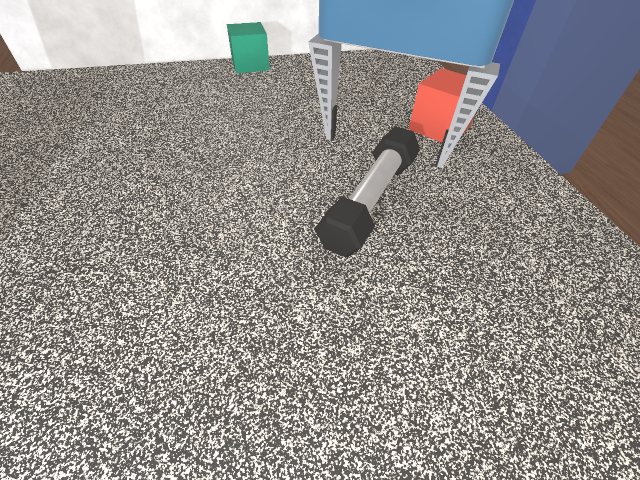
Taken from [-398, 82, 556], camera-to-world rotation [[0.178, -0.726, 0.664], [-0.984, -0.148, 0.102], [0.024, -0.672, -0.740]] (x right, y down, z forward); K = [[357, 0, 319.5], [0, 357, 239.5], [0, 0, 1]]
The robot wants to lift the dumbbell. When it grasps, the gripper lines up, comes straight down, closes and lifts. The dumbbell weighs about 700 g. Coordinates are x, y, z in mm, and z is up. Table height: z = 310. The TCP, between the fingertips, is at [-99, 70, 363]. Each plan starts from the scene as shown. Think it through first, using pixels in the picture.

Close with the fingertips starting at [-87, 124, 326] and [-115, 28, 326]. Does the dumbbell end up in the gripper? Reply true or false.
Open fingertips: [327, 167] and [418, 196]
Their height above the table: 16 mm
Way in: clear.
The fingers overlap it by 16 mm from their tips.
Width at the pads: 23 mm
Once gripped, the pads press on it head-on.
Weight: about 700 g
Center of mass: [373, 184], 8 mm horizontally from the middle of where it's gripped
The pads can hold that.
Answer: true

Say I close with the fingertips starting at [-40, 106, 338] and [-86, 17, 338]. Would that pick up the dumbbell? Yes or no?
Open fingertips: [351, 136] and [432, 171]
Their height above the table: 28 mm
Way in: clear.
The fingers overlap it by 12 mm from their tips.
They meet a corner or a slope.
That's too steep for friction to hold.
Answer: No

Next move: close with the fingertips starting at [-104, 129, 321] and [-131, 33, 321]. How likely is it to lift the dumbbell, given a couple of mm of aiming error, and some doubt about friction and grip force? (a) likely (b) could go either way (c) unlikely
Open fingertips: [320, 181] and [412, 211]
Their height above the table: 11 mm
Way in: clear.
The fingers overlap it by 21 mm from their tips.
Width at the pads: 24 mm
Once gripped, the pads press on it head-on.
Weight: about 700 g
Center of mass: [373, 184], 9 mm horizontally from the middle of where it's gripped
The pads can hold that.
Answer: a

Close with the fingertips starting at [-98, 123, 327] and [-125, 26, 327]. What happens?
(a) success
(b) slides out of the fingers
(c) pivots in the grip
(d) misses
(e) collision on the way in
Open fingertips: [327, 174] and [421, 203]
Their height above the table: 17 mm
Way in: clear.
The fingers overlap it by 15 mm from their tips.
Width at the pads: 23 mm
Once gripped, the pads press on it head-on.
Weight: about 700 g
Center of mass: [373, 184], 2 mm horizontally from the middle of where it's gripped
The pads can hold that.
Answer: a

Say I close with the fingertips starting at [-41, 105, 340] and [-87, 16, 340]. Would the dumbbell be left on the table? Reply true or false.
Open fingertips: [351, 135] and [433, 170]
Their height above the table: 30 mm
Way in: clear.
The fingers overlap it by 10 mm from their tips.
They meet a corner or a slope.
That's too steep for friction to hold.
Answer: true

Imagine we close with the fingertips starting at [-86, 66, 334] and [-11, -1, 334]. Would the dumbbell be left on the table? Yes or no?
Open fingertips: [383, 167] and [445, 136]
Their height above the table: 24 mm
Way in: a finger hits the dumbbell at [383, 163].
Answer: Yes

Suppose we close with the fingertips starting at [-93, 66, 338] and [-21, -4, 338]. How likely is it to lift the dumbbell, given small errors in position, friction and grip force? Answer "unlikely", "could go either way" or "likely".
Open fingertips: [384, 168] and [449, 138]
Their height above the table: 28 mm
Way in: a finger hits the dumbbell at [382, 164].
Answer: unlikely

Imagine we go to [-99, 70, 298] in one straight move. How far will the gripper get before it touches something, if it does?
Path of the gripper's tip: [382, 150] to [373, 201]
Height above the table: 53 mm to -12 mm
After 53 mm, a finger hits the table at [332, 179].
Answer: About 53 mm
